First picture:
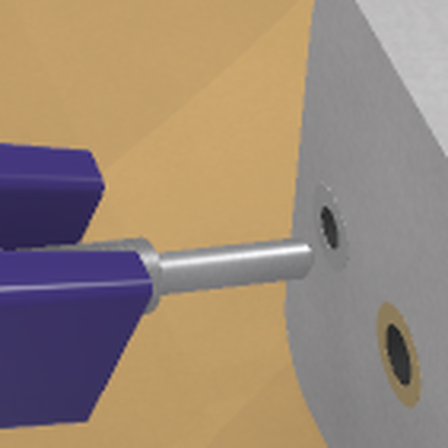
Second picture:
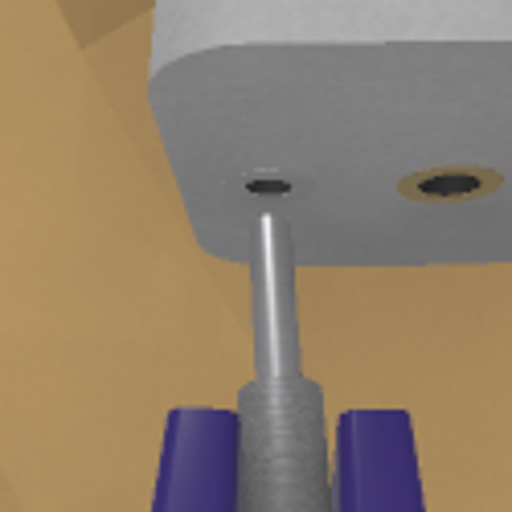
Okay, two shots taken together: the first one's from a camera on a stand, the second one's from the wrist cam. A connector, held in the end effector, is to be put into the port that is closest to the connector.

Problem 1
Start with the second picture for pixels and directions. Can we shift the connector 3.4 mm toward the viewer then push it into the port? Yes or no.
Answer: No. Tilt the connector's back end 3 degrees to the left and 16 degrees away from the viewer, pivoting on its tip. Then make that move, and slide it straight in.

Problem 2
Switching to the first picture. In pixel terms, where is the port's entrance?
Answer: (330, 227)

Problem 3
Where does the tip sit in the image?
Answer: (304, 257)

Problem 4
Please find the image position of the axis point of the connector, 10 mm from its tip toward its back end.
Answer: (216, 267)

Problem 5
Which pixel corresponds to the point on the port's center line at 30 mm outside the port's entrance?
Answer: (34, 306)

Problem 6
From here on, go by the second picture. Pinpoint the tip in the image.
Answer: (269, 222)

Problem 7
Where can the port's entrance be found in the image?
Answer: (269, 187)

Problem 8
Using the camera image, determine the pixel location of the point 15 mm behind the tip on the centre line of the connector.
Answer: (277, 362)

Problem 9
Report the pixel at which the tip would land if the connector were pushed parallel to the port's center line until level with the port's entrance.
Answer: (269, 199)

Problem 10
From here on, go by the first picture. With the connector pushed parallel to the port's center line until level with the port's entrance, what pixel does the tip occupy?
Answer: (327, 251)

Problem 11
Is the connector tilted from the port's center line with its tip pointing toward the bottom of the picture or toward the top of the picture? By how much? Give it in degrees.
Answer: Down, 7 degrees

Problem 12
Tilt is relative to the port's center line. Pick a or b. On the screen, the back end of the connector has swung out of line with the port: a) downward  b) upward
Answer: b
